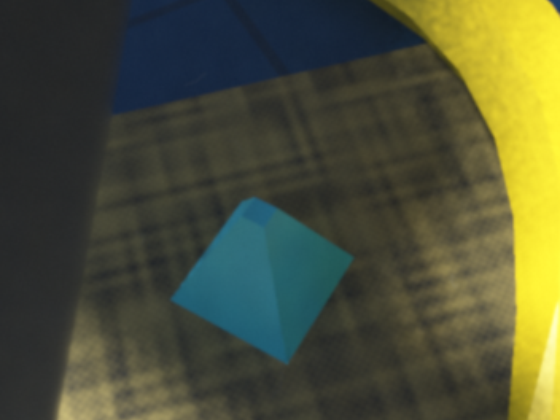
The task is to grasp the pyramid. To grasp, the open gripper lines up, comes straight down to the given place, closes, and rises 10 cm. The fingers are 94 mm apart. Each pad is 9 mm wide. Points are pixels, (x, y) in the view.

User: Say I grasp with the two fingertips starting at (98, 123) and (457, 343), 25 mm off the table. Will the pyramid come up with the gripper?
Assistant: Yes.
